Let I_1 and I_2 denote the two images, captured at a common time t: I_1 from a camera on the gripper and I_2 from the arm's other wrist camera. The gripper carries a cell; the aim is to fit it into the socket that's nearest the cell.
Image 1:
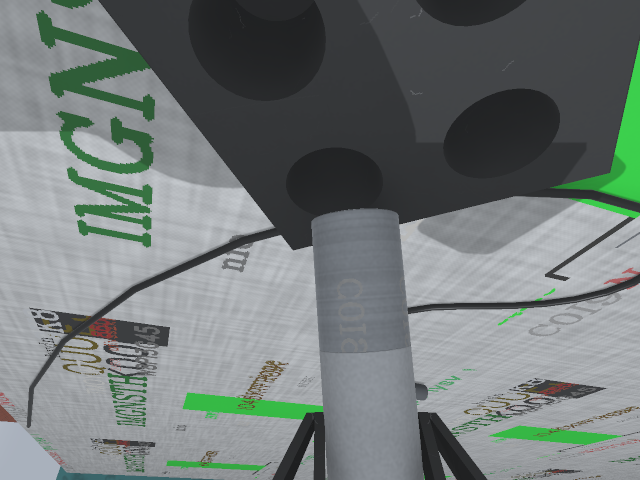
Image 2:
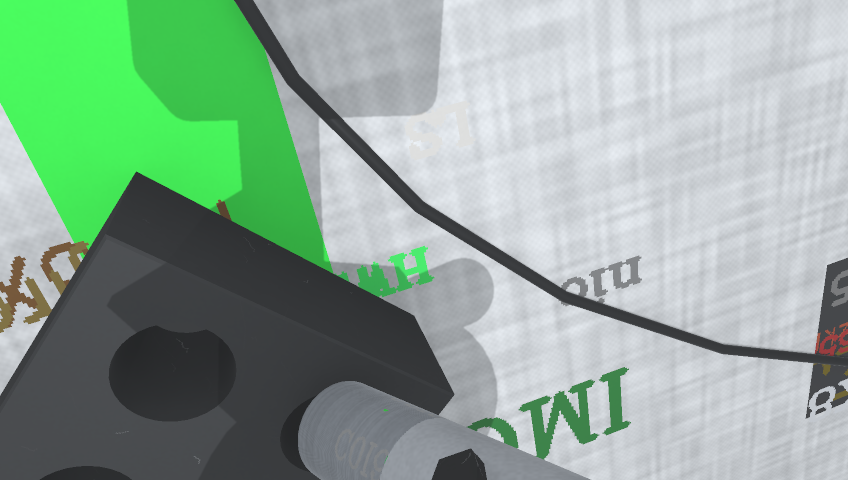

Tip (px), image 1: [354, 217]
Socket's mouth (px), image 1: [334, 185]
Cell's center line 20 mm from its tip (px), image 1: [362, 313]
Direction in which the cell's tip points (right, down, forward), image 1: [-0.07, -0.99, 0.15]
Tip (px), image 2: [341, 429]
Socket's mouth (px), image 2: [333, 433]
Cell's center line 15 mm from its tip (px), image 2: [386, 454]
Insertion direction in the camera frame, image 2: [-0.28, -0.40, 0.87]
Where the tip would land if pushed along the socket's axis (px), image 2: [337, 409]
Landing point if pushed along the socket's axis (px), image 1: [353, 198]
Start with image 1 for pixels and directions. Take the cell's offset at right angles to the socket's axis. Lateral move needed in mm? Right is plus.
-4 mm
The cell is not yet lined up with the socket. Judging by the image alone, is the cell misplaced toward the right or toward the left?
Toward the right
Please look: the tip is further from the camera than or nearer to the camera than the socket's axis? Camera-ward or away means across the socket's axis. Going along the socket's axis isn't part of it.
Further
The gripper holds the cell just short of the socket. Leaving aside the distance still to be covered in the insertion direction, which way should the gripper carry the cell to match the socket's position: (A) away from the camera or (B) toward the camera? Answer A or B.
B
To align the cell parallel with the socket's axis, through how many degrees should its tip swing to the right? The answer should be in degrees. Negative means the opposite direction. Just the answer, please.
+1
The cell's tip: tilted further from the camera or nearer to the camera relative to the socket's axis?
Nearer
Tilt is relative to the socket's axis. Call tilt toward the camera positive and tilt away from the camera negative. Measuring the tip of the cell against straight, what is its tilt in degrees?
+29°
